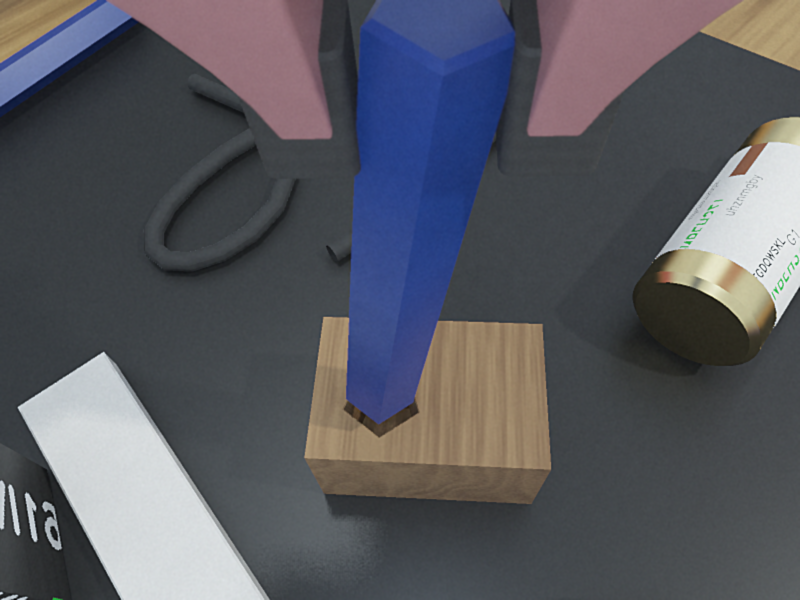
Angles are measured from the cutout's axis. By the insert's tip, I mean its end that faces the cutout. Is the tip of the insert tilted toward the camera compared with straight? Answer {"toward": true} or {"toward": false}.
{"toward": false}
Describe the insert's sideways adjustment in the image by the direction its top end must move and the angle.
Left, 7°
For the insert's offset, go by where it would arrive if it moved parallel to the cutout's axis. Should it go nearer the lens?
No
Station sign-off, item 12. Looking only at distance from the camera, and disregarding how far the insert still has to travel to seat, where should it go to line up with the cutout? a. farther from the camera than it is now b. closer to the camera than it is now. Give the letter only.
a
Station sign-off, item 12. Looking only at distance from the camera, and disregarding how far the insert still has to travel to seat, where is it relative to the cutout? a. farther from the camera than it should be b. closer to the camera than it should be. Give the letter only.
b
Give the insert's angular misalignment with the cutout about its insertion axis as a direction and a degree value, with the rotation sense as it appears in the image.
anticlockwise 2 deg
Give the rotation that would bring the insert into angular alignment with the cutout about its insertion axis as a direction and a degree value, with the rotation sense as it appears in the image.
clockwise 2 deg
